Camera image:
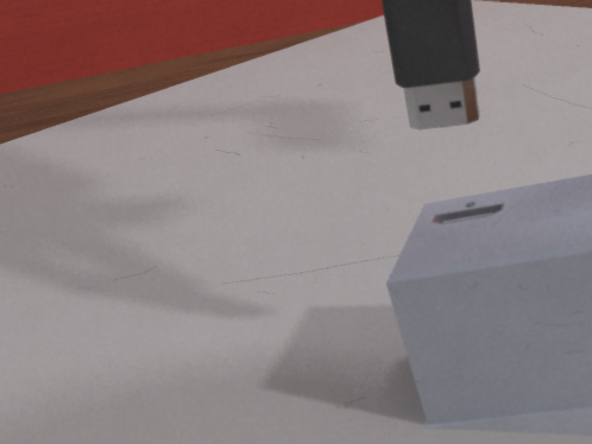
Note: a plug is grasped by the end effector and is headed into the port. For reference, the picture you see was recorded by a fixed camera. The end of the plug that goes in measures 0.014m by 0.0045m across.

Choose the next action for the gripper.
Swing the plug's tail end 5° to the left, pivoting on its tip. Roll it 3° clockwise, as seen from its tail end. Move the plug 0.8 mm further from the camera. Then slide it straight in.
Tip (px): (444, 124)
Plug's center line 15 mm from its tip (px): (433, 48)
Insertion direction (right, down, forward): [0.25, 0.85, 0.46]
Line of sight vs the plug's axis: 73°
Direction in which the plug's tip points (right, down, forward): [0.16, 0.86, 0.49]
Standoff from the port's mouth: 20.1 mm
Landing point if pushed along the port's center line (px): (467, 216)
